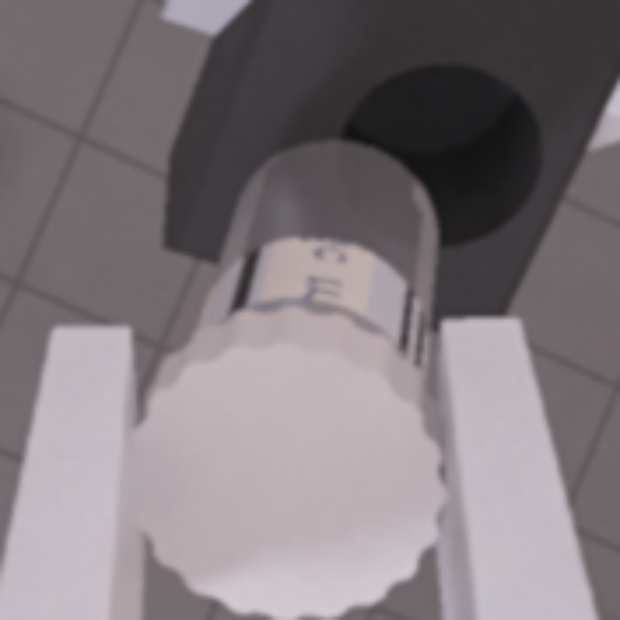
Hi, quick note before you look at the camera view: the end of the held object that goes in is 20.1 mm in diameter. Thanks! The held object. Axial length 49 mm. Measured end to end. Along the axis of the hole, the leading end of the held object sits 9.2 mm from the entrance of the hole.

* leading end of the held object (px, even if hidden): (335, 232)
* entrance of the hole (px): (439, 158)
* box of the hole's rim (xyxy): [337, 64, 542, 247]
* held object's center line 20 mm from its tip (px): (317, 321)
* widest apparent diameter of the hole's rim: 206 px
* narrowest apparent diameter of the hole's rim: 181 px
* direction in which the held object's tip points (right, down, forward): [0.10, -0.45, 0.89]
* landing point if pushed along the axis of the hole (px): (333, 188)
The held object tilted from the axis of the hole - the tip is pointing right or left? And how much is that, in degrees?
6° right
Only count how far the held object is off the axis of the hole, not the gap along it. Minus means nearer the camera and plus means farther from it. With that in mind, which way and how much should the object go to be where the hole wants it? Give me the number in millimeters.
-2.0 mm
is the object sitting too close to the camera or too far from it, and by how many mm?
too far from the camera, 2.0 mm
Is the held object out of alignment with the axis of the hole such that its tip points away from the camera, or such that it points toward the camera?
away
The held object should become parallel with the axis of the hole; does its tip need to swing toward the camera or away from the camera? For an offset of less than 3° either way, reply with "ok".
toward
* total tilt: 8°
